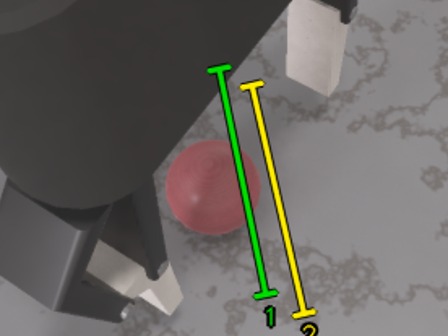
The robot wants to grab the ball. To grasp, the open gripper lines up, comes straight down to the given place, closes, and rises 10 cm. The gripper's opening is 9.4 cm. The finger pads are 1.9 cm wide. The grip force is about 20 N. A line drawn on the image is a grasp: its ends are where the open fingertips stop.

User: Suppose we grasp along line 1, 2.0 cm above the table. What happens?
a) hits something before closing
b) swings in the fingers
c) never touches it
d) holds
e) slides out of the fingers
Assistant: d
